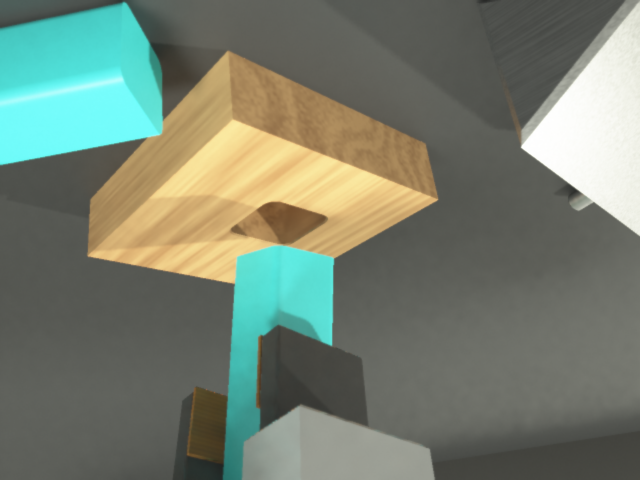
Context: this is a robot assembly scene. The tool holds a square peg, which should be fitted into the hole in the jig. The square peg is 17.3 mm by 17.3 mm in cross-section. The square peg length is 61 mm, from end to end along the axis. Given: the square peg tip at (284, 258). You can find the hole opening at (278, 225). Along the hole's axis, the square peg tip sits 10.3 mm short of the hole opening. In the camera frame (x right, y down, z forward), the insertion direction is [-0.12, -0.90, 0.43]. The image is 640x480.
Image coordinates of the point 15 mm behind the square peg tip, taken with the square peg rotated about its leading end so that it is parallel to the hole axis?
(291, 319)

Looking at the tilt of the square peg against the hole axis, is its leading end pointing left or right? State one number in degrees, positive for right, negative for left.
8

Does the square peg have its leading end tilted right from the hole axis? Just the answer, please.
Yes

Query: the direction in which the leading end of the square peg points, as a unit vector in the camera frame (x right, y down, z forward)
[0.02, -0.96, 0.27]

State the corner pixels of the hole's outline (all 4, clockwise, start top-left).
(226, 232), (271, 199), (331, 218), (285, 247)

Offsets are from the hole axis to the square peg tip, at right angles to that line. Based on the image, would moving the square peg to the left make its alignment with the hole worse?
No

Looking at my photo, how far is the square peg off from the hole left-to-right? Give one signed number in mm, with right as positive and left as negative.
+0.6 mm

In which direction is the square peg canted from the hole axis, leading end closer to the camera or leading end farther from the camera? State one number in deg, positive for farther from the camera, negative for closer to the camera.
-10

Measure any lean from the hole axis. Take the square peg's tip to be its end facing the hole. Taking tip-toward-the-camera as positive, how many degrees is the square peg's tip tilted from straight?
10 degrees

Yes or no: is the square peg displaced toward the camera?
Yes
